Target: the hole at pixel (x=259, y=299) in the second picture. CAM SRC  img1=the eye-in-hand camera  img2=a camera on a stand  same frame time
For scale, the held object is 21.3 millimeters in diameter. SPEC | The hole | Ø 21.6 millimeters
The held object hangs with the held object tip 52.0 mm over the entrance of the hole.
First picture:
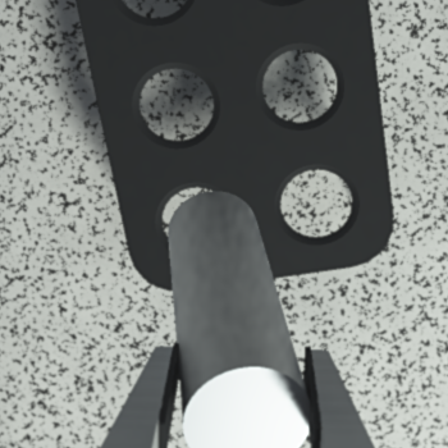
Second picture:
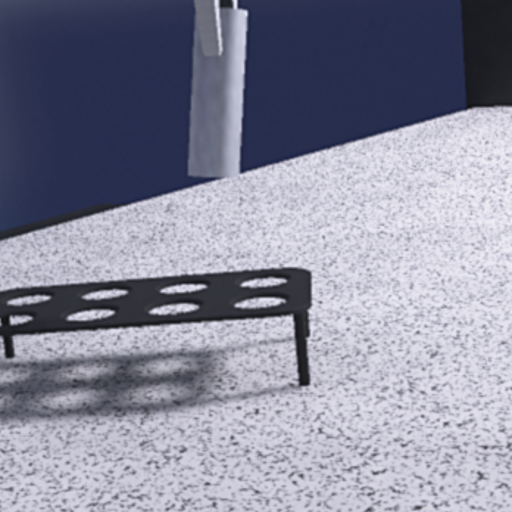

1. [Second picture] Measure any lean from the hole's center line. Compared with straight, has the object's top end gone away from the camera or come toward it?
Away
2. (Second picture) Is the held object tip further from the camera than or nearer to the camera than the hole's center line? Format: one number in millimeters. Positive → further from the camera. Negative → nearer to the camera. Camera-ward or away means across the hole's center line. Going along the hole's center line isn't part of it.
10.9
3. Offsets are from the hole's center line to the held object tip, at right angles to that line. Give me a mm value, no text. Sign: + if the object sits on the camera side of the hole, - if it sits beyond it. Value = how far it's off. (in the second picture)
-10.9
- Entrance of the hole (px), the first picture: (197, 222)
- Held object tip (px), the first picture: (213, 231)
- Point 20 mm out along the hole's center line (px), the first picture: (193, 247)
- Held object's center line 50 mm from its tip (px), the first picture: (236, 356)
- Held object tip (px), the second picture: (213, 176)
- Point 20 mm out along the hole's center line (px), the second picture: (255, 252)
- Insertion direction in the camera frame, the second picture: [0.10, 0.97, 0.21]
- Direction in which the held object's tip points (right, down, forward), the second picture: [-0.04, 0.99, 0.12]
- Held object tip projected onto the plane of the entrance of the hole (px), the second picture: (224, 296)
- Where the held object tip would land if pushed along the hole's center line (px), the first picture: (221, 170)
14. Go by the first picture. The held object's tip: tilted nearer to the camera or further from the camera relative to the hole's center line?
Nearer
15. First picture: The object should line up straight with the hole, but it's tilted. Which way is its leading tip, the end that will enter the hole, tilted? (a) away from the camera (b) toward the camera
b
